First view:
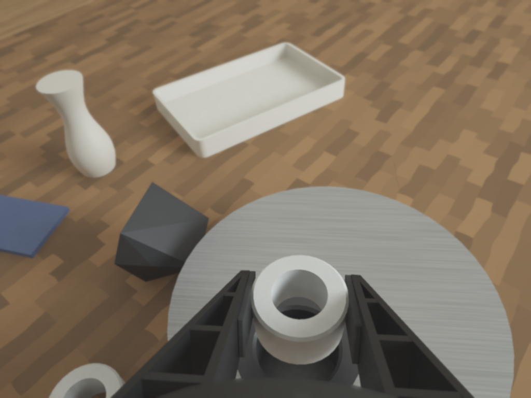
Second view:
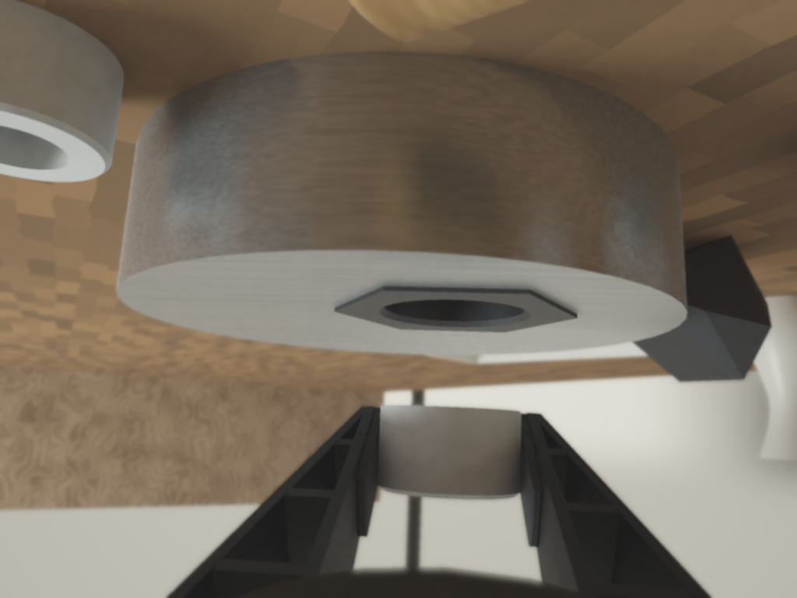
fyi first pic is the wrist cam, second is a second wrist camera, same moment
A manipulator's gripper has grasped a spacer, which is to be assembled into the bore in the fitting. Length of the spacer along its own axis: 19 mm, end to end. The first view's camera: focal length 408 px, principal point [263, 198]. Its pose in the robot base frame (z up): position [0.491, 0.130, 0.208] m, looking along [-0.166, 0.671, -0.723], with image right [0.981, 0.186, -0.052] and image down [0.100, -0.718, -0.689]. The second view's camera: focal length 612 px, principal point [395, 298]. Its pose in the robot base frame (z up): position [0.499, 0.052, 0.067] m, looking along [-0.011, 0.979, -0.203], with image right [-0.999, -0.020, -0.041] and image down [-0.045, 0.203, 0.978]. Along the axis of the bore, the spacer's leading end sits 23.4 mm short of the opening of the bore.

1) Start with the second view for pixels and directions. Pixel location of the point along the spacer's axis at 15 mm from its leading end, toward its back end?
[448, 472]

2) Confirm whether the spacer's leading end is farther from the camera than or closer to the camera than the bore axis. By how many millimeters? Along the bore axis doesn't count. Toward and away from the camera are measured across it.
Closer, 0.1 mm

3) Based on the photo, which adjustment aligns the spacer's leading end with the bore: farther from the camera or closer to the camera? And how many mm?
Farther, 0.1 mm

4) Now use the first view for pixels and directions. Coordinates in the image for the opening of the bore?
[297, 345]

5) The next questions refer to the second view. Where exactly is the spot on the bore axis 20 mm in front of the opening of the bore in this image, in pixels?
[452, 394]

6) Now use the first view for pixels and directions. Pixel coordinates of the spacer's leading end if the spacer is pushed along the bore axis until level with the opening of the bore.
[298, 345]

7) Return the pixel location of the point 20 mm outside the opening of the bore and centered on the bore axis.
[297, 323]

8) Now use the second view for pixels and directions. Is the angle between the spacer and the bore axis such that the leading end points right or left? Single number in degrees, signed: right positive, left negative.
0

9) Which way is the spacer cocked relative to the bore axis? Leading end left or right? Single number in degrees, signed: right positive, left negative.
0

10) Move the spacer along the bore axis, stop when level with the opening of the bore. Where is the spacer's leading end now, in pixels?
[452, 314]

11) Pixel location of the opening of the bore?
[453, 314]

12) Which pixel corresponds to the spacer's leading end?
[450, 408]

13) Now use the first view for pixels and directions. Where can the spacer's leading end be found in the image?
[298, 319]

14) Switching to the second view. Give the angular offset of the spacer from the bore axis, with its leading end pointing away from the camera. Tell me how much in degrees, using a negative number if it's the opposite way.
0

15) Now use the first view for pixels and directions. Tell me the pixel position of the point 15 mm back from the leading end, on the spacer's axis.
[299, 299]

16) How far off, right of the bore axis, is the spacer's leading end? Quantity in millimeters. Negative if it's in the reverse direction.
0.4

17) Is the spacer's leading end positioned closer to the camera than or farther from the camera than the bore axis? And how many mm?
Closer, 0.1 mm
